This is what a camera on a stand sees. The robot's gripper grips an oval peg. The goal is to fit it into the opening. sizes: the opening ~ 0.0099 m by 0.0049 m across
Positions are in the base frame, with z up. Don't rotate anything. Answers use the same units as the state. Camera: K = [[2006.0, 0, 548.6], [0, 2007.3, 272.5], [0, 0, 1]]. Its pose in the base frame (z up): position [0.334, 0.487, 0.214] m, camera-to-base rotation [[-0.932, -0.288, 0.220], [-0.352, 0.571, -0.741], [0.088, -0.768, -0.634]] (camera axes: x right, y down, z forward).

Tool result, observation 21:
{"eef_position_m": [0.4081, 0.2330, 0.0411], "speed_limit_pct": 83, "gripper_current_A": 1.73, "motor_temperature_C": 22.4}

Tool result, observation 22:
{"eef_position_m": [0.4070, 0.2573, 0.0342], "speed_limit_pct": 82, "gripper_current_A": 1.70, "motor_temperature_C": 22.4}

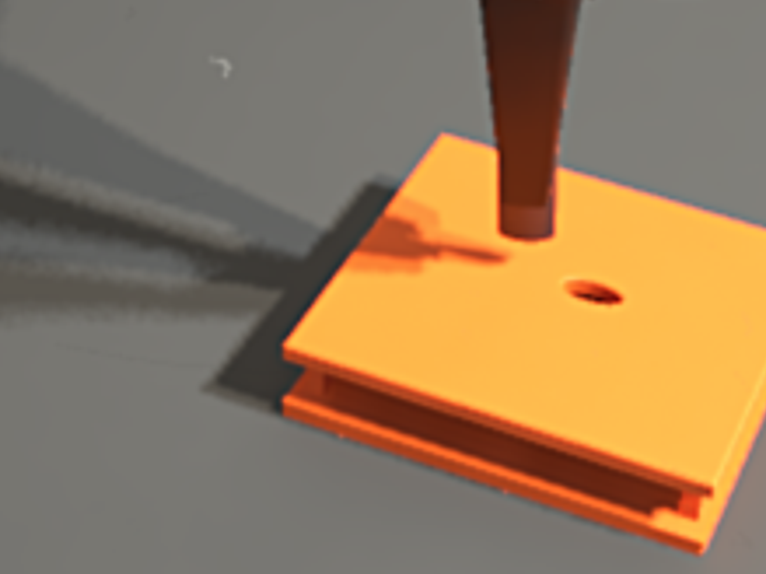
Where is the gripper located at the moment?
[0.4070, 0.2573, 0.0342]
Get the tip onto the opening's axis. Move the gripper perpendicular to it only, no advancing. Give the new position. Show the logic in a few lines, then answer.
Now at [0.4070, 0.2573, 0.0342]
Move by [-0.0115, 0.0000, 0.0000]
x: 0.4070 - 0.0115 = 0.3955
y: 0.2573 + 0.0000 = 0.2573
z: 0.0342 + 0.0000 = 0.0342
Answer: [0.3955, 0.2573, 0.0342]
